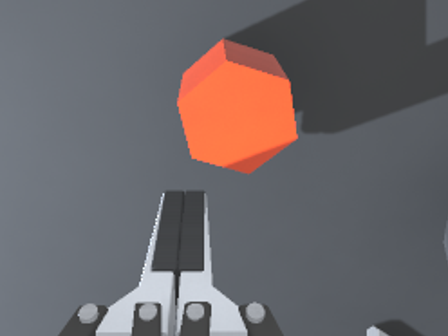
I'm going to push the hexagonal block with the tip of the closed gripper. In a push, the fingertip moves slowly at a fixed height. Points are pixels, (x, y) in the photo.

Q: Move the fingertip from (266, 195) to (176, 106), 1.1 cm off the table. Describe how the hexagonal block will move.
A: It slides, and turns clockwise by about 55° (seen from above).
